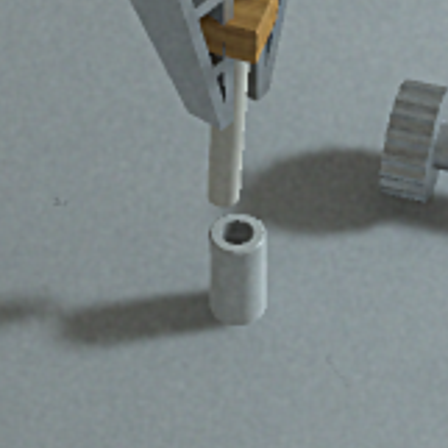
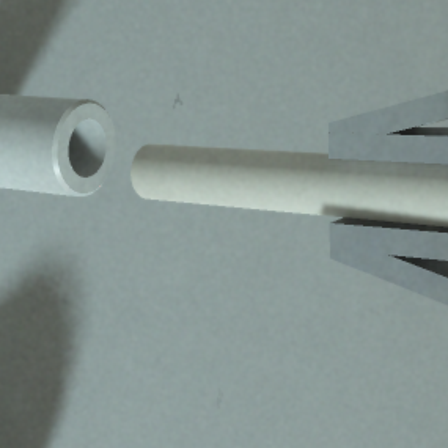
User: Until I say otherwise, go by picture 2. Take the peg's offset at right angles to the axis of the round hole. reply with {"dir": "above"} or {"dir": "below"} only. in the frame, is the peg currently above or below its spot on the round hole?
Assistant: {"dir": "below"}
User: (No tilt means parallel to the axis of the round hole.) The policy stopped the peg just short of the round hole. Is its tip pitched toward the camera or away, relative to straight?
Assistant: Its tip is pitched away from the camera.
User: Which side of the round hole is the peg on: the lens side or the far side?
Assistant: the far side
